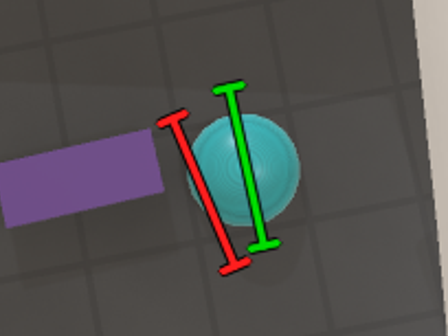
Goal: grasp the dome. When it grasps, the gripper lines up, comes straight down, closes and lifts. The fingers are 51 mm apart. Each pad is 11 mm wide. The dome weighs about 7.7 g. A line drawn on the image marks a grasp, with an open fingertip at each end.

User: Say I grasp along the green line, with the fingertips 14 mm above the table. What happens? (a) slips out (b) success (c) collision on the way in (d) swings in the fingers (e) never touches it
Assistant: a
